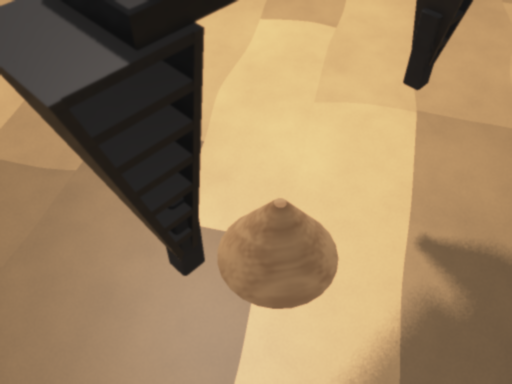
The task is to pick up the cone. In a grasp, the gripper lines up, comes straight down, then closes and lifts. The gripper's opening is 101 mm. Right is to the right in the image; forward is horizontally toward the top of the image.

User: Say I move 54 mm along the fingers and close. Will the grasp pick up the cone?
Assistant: No
